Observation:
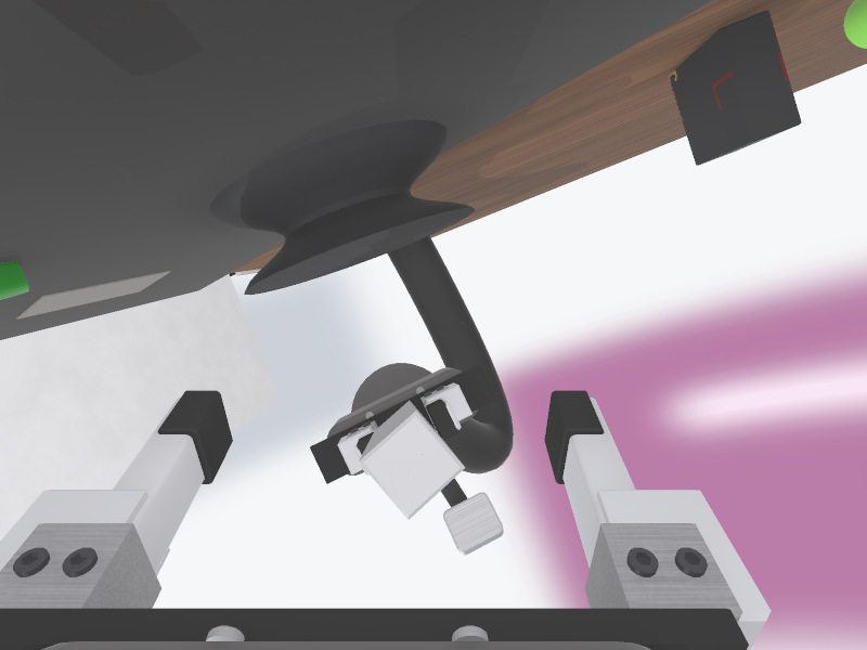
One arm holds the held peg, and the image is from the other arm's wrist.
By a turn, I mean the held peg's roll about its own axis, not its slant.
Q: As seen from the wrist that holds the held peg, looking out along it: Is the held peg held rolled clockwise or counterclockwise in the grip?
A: clockwise
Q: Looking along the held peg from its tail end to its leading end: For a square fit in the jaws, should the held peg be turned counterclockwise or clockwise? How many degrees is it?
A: 15.2° counterclockwise
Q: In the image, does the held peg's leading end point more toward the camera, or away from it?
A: toward
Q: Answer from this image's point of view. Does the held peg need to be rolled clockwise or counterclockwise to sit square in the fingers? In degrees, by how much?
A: 15.2° clockwise
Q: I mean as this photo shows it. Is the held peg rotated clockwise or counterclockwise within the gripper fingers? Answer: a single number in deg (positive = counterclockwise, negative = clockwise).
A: 15.2
